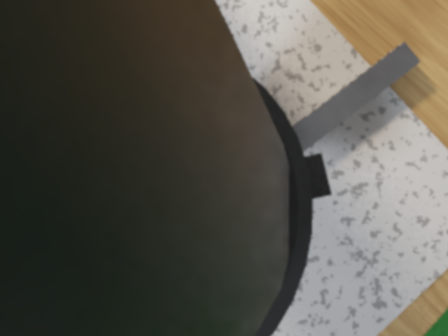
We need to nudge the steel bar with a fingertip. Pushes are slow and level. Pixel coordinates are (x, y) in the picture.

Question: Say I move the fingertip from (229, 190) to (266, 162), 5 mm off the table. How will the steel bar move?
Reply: It slides along with almost no turn.
